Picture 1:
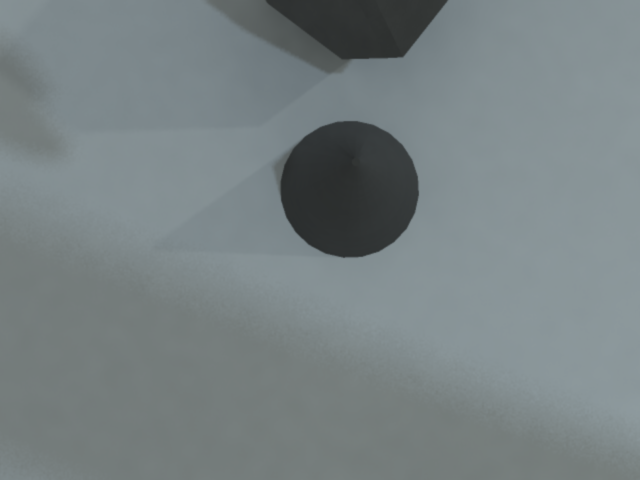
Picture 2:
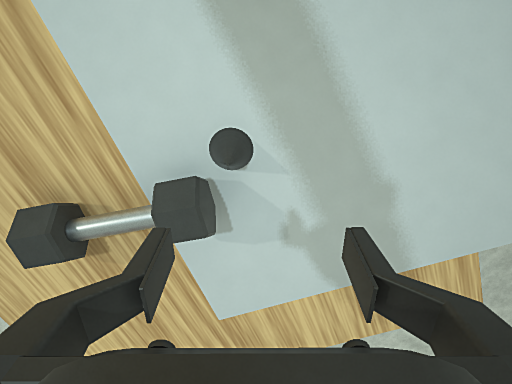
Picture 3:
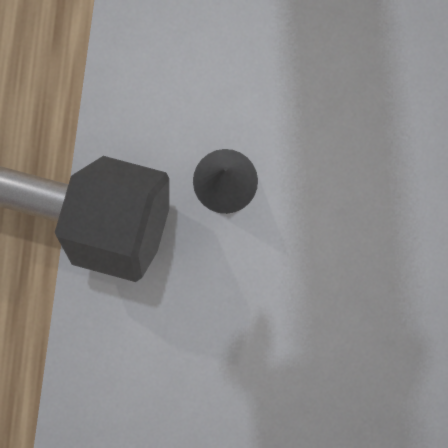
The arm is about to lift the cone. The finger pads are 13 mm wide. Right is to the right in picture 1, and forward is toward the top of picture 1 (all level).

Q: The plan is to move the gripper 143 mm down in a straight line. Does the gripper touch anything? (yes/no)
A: no
